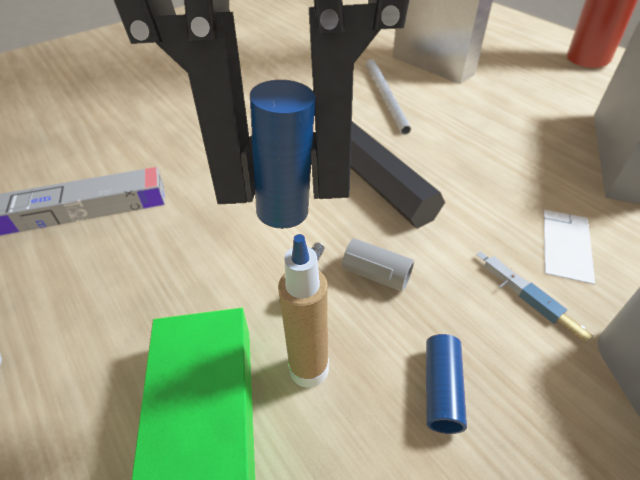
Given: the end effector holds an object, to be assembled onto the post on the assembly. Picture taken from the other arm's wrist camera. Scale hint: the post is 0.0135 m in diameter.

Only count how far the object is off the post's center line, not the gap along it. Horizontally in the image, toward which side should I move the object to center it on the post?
The right.
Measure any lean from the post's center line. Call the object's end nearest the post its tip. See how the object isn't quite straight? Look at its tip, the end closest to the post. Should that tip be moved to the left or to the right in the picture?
Right
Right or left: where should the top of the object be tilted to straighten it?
left
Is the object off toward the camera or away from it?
away
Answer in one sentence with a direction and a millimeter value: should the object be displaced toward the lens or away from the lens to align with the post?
It should be displaced 1.8 mm toward the lens.
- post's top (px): x=299, y=238
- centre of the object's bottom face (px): x=282, y=210
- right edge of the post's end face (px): x=304, y=237
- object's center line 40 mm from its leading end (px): x=282, y=103
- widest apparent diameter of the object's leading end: 52 px
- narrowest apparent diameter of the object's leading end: 36 px
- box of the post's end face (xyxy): [293, 234, 304, 242]
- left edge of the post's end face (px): x=293, y=238
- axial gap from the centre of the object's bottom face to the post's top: 1.22 cm
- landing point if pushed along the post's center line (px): x=284, y=235
